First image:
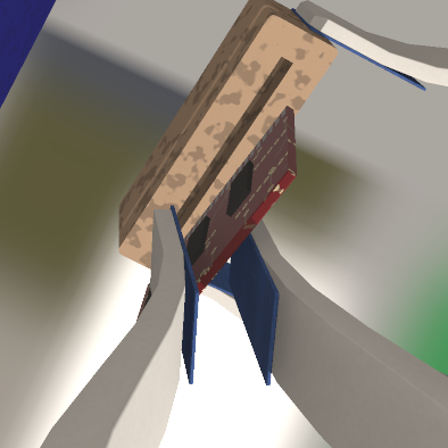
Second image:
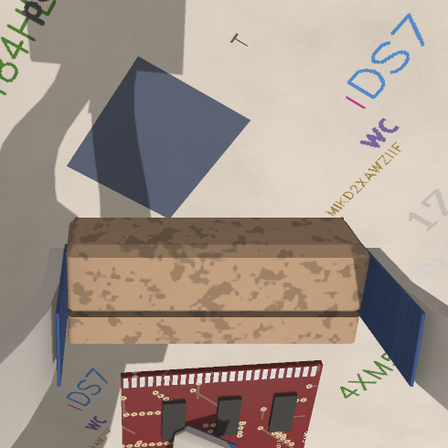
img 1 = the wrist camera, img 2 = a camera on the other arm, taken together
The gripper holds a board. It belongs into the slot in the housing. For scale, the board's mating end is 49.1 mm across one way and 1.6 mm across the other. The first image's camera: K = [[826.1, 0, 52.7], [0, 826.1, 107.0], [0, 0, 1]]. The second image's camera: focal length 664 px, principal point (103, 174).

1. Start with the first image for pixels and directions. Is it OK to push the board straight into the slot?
No. Swing the board's back end 9° to the right and 6° away from the viewer, pivoting on its leading end. Roll it 3° anticlockwise, as seen from its back end. Shift the board 3.4 mm to the right and 3.0 mm toward the viewer. Then slide it straight in.

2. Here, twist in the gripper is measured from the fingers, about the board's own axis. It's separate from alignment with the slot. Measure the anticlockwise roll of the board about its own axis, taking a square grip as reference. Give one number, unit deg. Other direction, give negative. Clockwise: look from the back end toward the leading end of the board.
-31

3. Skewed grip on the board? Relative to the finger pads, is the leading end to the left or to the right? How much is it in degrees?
14° right
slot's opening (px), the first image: (222, 157)
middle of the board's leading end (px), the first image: (216, 202)
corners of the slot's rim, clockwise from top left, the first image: (281, 56), (293, 63), (168, 248), (157, 242)
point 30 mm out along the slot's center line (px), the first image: (240, 223)
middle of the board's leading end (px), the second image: (221, 368)
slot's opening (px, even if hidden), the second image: (206, 321)
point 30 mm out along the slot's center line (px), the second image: (199, 420)
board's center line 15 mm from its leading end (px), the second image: (217, 407)
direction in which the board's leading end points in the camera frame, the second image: [-0.03, -0.83, -0.56]
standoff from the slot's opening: 13.9 mm
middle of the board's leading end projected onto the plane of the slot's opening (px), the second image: (226, 320)
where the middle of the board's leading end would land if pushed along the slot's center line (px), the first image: (210, 173)

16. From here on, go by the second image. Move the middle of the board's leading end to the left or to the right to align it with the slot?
left
